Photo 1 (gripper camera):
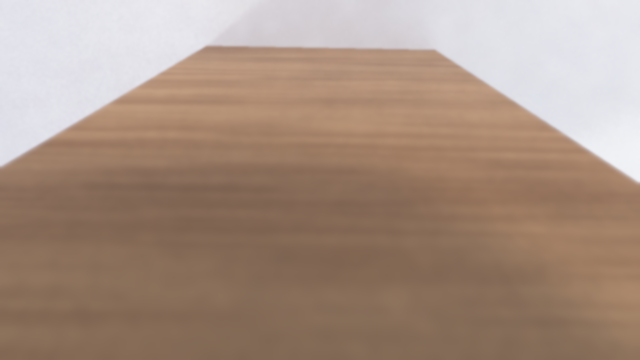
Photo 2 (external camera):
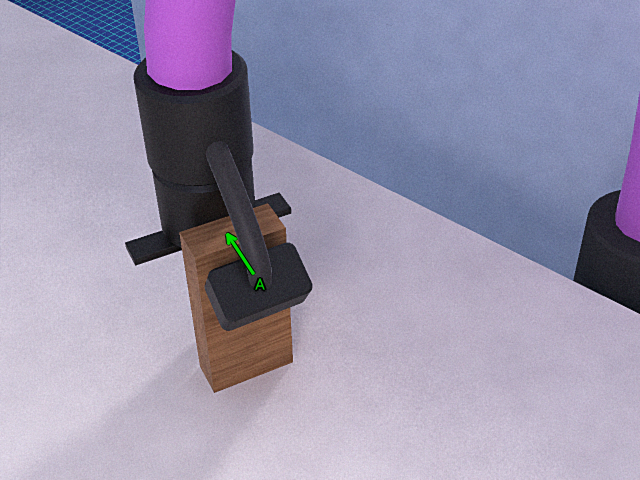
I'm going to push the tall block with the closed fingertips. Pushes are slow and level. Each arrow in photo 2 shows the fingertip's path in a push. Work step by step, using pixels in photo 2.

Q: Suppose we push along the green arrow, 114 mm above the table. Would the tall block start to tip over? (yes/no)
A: Center of mass: (240, 301)
Path: (253, 273) to (227, 234)
The push is 114 mm up, and the edge of the base is 13 mm past the center of mass.
Tipping takes table friction over about 0.1, and most tables have more.
Answer: yes
